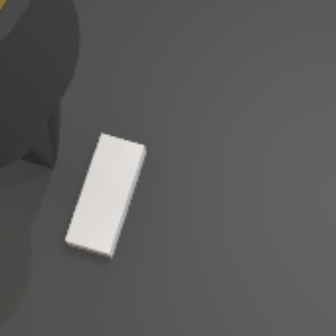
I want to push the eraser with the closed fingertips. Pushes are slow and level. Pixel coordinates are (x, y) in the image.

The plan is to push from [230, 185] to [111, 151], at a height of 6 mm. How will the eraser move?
It slides, and turns counterclockwise by about 30° (seen from above).
